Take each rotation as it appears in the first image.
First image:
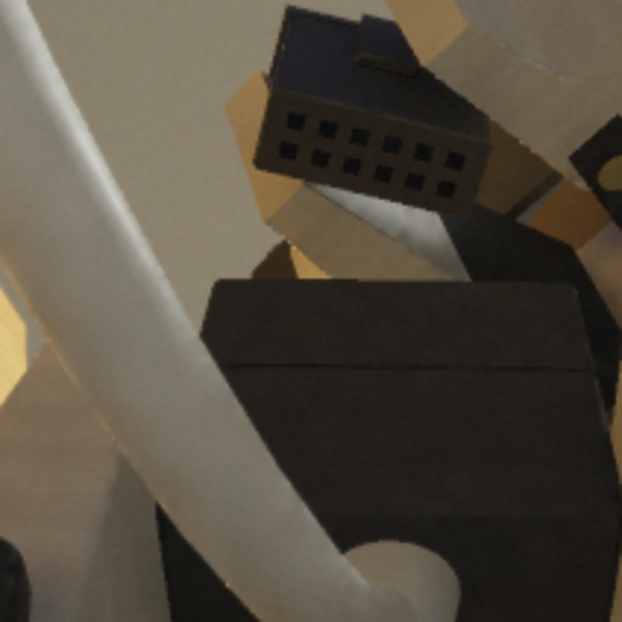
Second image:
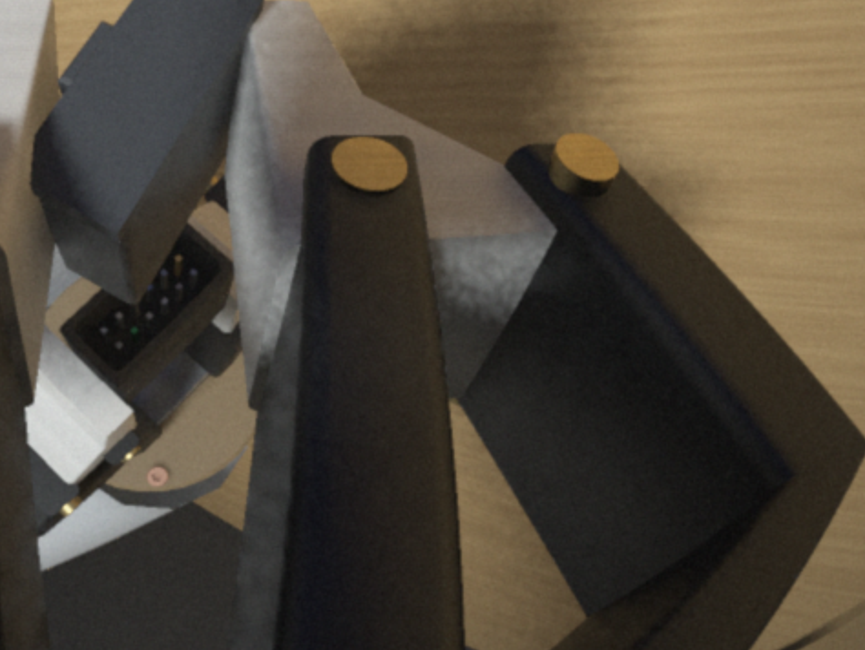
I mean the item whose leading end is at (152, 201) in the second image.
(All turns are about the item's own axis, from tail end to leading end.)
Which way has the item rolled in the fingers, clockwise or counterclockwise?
Counterclockwise
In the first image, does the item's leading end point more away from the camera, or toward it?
Toward
